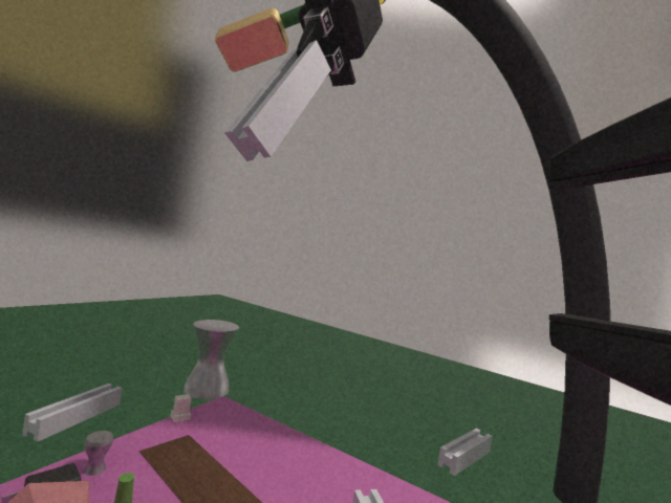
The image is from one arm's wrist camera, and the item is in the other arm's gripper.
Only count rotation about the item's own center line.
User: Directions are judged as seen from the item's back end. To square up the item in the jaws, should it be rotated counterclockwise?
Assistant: Yes
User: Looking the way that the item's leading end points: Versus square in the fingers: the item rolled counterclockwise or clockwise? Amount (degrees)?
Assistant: 10.4° clockwise
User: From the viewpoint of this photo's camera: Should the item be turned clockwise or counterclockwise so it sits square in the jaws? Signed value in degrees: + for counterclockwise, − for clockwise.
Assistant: -10.4
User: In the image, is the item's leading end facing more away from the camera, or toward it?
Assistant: Toward
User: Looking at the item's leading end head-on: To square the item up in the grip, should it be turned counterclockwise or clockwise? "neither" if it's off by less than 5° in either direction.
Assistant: Clockwise
